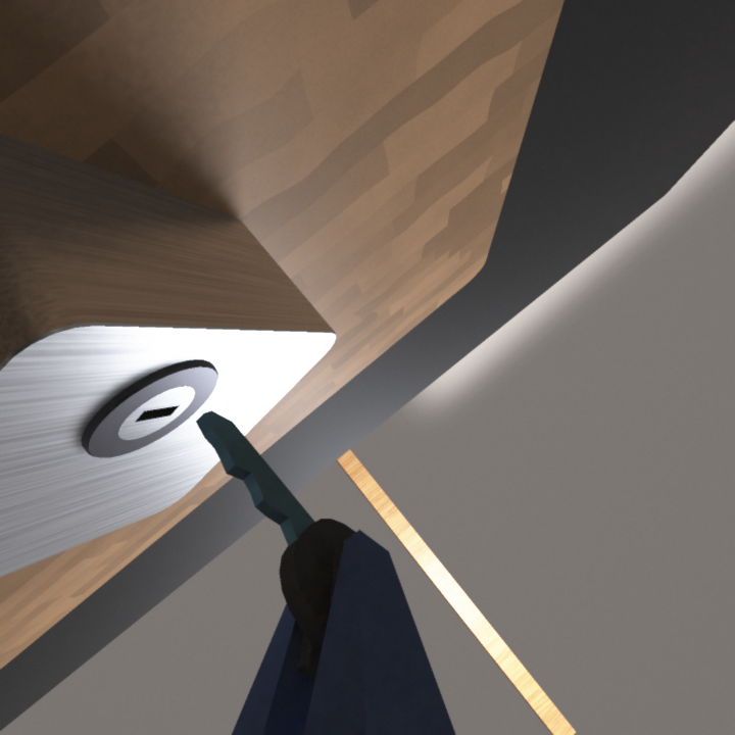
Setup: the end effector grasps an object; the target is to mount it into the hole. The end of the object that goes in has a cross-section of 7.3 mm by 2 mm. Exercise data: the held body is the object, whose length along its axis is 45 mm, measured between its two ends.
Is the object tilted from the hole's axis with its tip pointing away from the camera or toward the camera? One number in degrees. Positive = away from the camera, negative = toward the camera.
-5
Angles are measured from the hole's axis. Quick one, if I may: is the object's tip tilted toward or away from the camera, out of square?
Toward
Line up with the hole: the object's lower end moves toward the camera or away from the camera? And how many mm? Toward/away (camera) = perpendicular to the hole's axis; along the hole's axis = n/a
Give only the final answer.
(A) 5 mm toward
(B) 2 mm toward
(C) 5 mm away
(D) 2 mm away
C
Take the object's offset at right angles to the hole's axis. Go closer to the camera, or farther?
Farther.
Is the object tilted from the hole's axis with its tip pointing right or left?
Left
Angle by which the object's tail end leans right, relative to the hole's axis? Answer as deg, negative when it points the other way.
3
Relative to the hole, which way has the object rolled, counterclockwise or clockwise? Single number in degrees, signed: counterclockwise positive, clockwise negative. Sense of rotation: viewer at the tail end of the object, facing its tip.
0
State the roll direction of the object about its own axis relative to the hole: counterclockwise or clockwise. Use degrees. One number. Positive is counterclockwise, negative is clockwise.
0
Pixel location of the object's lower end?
[203, 415]
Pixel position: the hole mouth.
[157, 413]
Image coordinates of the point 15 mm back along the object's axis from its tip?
[265, 491]
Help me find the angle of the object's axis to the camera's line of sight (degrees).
77
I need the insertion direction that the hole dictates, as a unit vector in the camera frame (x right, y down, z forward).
[-0.63, -0.75, 0.21]
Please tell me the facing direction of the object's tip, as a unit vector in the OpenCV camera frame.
[-0.65, -0.75, 0.11]
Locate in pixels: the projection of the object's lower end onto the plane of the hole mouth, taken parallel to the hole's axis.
[179, 383]
